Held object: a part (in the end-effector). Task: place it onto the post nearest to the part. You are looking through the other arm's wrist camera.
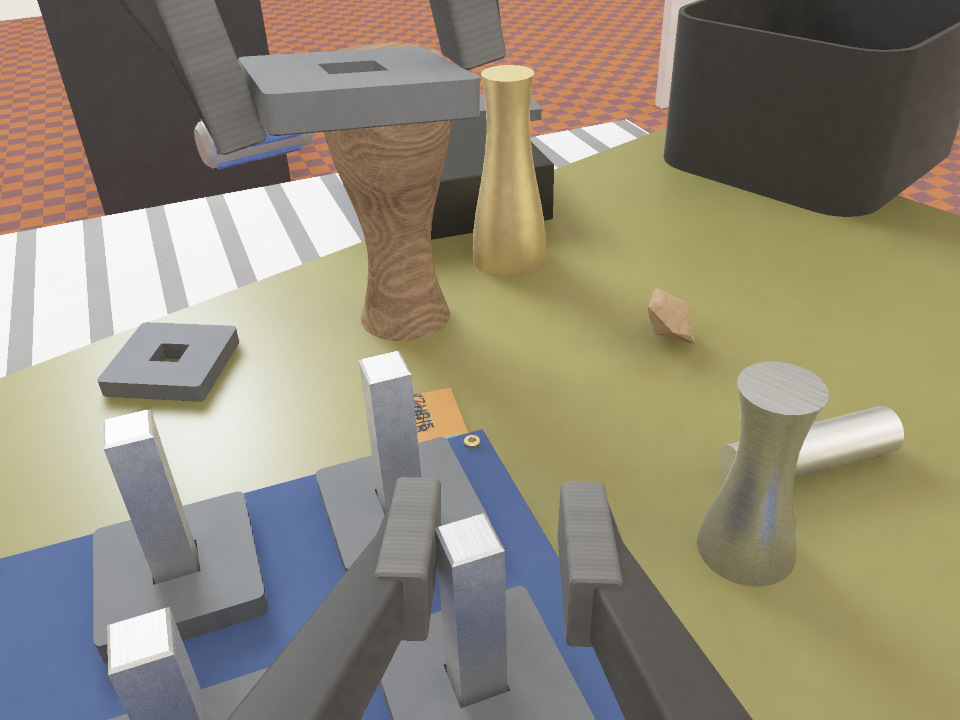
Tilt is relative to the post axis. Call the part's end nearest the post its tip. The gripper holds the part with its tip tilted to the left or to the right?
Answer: The tip is tilted to the left.
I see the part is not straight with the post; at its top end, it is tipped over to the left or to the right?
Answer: It is tipped to the right.
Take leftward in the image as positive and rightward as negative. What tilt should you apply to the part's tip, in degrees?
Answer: -3°
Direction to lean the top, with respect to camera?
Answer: Toward the camera.
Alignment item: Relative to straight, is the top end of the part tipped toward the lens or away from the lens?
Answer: The top end is tipped 6° away from the lens.
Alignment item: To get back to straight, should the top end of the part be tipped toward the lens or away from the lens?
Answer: The top end should be tipped 6° toward the lens.
